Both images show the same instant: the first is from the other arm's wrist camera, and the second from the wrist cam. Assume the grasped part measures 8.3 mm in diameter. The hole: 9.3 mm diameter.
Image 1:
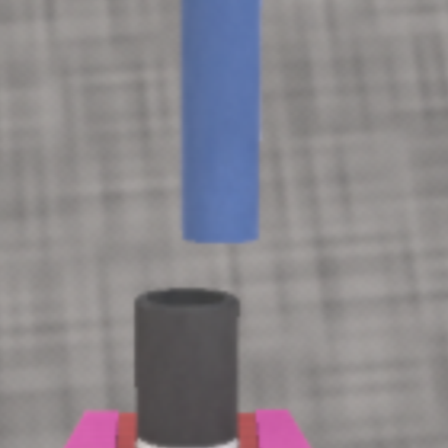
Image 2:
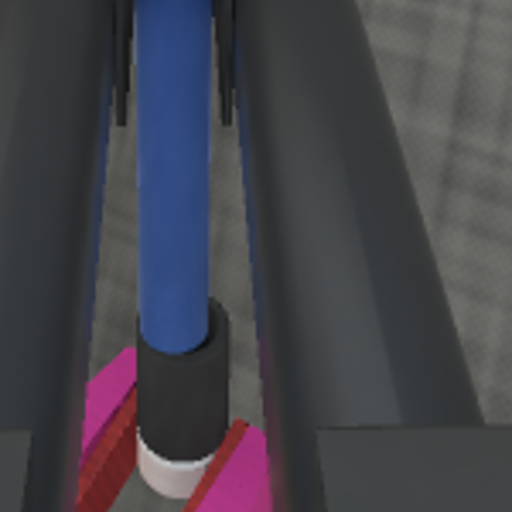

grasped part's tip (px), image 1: (220, 237)
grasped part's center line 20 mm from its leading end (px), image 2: (173, 187)

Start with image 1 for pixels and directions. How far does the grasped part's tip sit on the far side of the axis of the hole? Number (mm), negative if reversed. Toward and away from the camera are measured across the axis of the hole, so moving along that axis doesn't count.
-6.7

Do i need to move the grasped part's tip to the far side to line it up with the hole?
yes
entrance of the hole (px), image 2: (183, 323)
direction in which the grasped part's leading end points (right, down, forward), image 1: [0.00, 0.97, 0.25]
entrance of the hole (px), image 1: (186, 297)

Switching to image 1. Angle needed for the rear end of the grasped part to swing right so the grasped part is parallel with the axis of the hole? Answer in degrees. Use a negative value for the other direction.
0
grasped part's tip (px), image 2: (174, 324)
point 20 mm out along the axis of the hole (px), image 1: (185, 121)
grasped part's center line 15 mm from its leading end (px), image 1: (220, 95)
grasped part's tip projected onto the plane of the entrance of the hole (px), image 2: (174, 374)
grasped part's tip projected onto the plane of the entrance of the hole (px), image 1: (220, 309)
